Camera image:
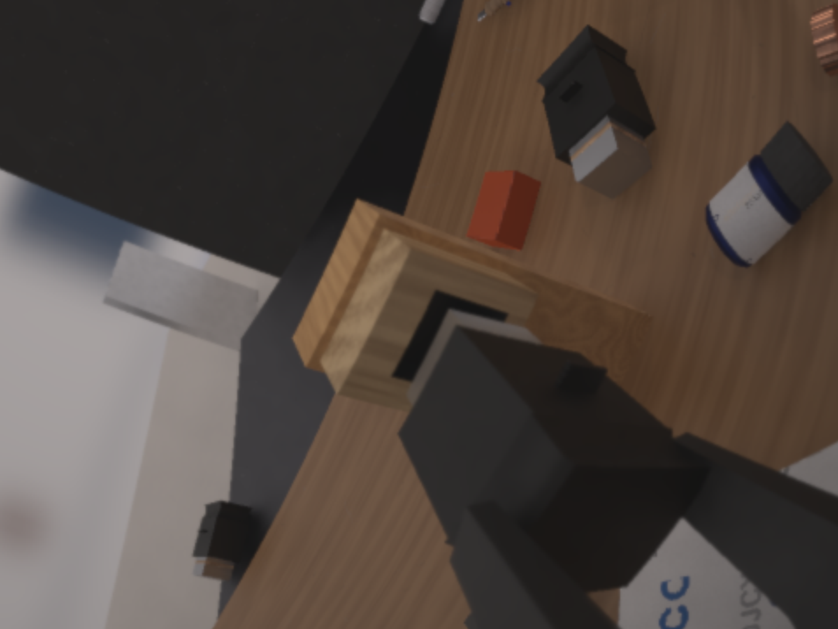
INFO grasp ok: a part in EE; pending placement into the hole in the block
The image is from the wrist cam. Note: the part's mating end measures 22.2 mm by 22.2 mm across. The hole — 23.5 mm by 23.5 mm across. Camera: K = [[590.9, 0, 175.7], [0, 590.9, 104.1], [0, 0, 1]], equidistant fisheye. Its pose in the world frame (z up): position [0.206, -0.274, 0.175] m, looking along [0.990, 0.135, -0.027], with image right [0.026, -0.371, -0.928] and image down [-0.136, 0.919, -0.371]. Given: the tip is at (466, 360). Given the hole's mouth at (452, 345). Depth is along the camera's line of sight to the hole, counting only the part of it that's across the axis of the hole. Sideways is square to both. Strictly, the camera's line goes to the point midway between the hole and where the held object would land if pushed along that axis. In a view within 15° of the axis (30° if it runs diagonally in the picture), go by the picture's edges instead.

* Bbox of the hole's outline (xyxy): [390, 289, 509, 395]
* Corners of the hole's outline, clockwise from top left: (435, 289), (509, 313), (465, 395), (390, 376)
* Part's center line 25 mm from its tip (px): (513, 418)
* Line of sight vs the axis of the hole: 38 degrees
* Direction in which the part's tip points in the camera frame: [0.04, -0.09, 1.00]

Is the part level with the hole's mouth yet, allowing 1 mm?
No
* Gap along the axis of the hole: 8 mm
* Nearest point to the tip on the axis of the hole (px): (466, 359)
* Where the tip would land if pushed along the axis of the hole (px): (451, 345)
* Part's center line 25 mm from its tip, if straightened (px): (519, 414)

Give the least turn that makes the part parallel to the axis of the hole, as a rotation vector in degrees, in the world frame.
[0, -2, 3]

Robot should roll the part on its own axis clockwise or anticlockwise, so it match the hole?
clockwise

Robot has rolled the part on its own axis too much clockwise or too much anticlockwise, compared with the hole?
anticlockwise

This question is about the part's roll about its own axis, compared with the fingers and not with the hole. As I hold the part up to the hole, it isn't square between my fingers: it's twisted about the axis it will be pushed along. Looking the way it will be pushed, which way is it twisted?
Clockwise

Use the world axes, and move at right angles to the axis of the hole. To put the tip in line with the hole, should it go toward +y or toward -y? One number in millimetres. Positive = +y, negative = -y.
0

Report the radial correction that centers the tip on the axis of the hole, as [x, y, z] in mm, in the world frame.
[0.0, -0.1, 0.0]

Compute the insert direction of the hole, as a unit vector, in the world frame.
[1.00, 0.09, 0.00]

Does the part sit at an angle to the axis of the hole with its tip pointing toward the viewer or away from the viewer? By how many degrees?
1 degree away

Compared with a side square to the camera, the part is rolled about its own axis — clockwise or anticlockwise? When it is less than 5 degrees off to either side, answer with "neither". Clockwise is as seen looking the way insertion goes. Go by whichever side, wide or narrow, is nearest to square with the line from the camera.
Anticlockwise
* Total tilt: 3 degrees
